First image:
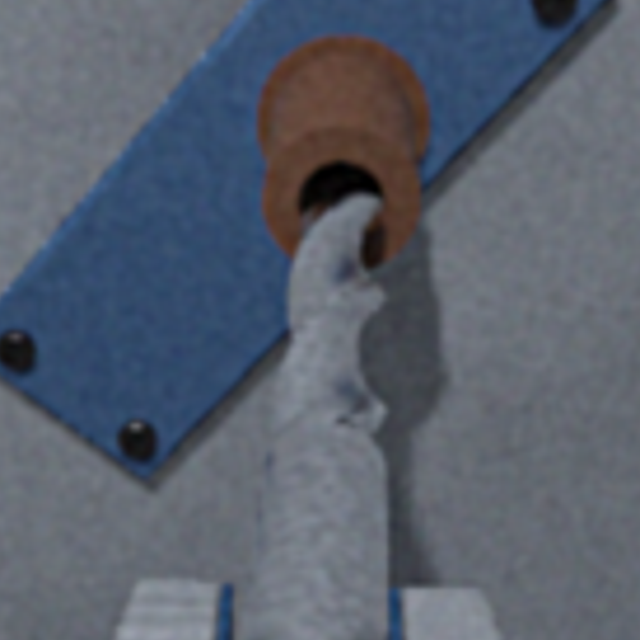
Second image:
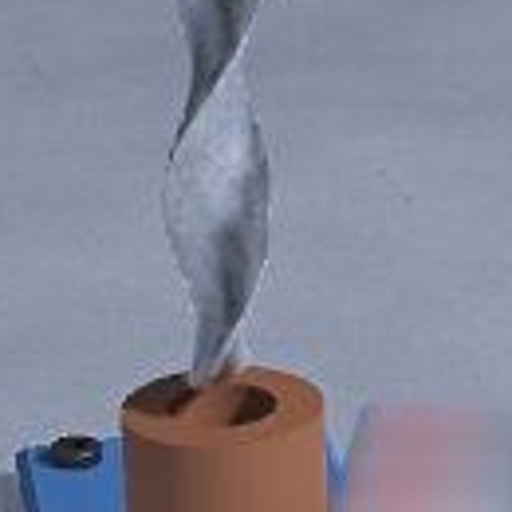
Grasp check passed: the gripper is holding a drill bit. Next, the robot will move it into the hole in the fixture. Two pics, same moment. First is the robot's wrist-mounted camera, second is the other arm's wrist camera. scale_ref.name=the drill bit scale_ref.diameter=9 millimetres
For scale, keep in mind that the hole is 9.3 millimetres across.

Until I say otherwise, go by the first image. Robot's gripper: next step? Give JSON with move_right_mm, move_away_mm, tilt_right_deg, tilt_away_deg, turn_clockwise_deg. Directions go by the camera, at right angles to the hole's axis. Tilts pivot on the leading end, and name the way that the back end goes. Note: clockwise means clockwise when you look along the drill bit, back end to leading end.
{"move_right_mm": -0.1, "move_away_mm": -0.1, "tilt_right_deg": 1, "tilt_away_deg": 2, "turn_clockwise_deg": 0}
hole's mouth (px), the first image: (341, 202)
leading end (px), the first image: (341, 215)
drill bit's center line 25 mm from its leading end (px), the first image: (335, 316)
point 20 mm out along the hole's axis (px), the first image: (339, 283)
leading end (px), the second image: (219, 367)
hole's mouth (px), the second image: (222, 405)
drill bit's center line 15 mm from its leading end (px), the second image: (216, 194)
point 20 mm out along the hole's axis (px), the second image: (211, 175)
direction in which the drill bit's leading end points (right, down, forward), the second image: [-0.01, 0.96, 0.28]
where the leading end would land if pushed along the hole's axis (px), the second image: (220, 405)
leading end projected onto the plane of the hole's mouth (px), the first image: (341, 202)
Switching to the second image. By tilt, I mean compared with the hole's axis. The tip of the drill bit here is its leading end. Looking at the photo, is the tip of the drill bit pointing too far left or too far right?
It's pointing too far left.
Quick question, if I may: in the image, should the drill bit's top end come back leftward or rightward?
It should come back 2° leftward.
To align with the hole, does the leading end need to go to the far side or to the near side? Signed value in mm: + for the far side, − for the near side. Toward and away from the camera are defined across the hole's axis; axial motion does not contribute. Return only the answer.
0.0
